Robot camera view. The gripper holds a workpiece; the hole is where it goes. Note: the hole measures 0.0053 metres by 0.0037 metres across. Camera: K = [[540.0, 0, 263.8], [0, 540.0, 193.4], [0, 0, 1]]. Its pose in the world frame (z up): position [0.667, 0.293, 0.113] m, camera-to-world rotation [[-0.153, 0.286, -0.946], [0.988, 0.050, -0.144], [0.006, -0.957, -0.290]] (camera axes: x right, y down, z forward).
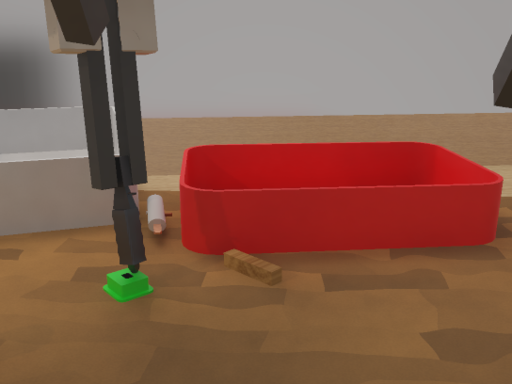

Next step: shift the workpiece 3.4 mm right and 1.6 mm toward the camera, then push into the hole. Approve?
No. That move goes the wrong way. Tilt the workpiece's top 4.5° right and 11.4° toward the camera, pivoting on its leading end. Roll it 16.9° clockwise, as seen from its top. Shift the workpiece 3.4 mm left and 1.6 mm toward the camera. Then push it straight in.

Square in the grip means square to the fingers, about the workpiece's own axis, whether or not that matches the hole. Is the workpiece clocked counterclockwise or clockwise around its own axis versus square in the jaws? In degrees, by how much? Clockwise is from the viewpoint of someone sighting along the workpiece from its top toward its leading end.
Can't tell exactly from this view: probably between 8.0° clockwise and 34.0° counterclockwise. I'd look again from closer, or from another side.

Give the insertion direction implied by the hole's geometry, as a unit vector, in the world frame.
[0.00, 0.00, -1.00]

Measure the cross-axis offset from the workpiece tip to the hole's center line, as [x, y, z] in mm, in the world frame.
[2.8, -2.5, 0.0]

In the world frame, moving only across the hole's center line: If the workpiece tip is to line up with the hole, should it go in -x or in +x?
+x

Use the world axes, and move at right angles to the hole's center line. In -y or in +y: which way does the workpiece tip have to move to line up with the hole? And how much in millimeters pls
2.5 mm -y

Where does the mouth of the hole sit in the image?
(127, 275)

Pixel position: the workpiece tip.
(134, 272)

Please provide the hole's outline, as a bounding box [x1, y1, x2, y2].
[120, 272, 133, 278]

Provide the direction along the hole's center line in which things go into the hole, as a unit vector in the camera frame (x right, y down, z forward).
[-0.01, 0.96, 0.29]

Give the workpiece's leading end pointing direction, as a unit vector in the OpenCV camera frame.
[0.12, 0.99, 0.12]

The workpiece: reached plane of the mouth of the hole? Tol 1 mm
Yes

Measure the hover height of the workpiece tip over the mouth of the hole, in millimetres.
0.4

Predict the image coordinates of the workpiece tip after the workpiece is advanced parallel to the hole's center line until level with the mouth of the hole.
(134, 273)
